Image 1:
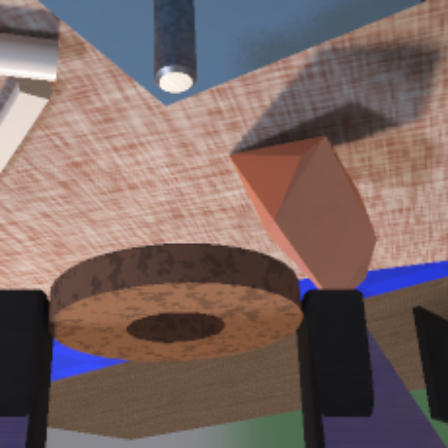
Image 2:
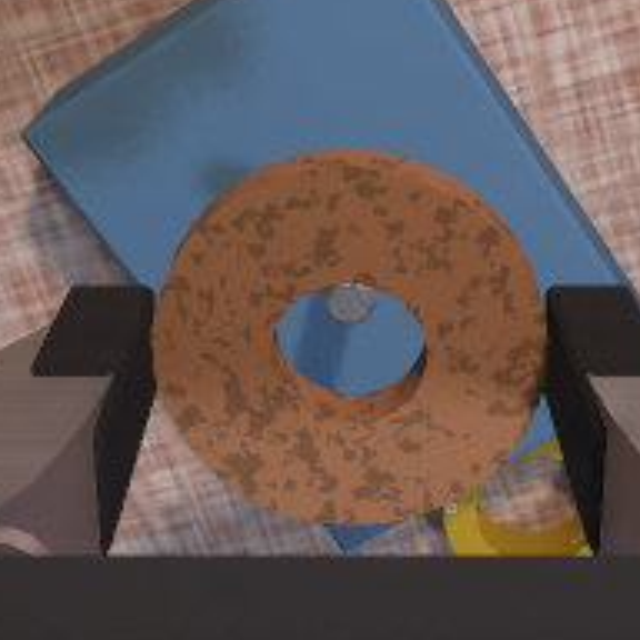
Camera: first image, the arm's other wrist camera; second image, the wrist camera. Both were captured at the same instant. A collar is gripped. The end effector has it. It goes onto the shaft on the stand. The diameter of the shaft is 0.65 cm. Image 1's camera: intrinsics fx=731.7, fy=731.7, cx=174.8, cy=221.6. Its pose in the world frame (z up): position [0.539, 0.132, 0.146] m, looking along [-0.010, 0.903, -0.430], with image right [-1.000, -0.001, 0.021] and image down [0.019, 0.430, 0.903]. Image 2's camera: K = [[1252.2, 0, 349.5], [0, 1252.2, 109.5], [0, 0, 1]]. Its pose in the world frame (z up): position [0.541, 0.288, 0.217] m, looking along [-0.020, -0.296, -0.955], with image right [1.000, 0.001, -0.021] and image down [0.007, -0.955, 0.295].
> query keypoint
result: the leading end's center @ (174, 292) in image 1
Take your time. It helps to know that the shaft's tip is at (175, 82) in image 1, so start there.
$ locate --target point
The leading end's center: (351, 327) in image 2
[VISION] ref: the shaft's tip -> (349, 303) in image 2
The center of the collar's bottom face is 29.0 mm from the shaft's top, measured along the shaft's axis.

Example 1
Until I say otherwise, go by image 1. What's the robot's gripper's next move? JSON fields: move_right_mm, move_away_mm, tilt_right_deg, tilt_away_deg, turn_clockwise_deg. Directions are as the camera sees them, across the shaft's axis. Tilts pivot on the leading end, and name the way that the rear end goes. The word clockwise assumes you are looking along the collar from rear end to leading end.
{"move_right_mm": 0.9, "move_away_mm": -11.6, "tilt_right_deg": -1, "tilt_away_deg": 0, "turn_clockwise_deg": 0}
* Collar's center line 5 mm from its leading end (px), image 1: (176, 325)
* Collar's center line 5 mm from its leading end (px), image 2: (348, 352)
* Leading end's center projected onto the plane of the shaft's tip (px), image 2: (356, 213)
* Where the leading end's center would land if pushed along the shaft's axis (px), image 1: (170, 125)
